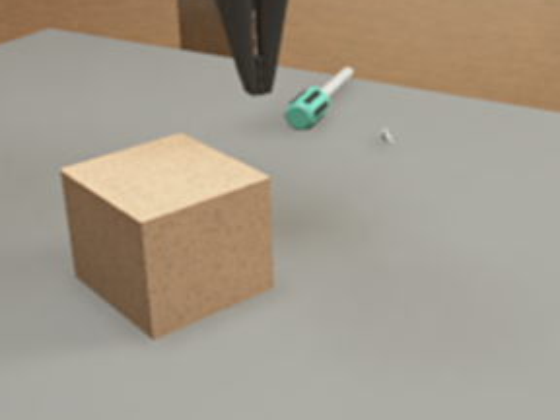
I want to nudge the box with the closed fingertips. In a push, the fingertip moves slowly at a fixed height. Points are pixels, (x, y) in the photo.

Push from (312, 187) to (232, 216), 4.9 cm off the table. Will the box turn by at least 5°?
Yes.
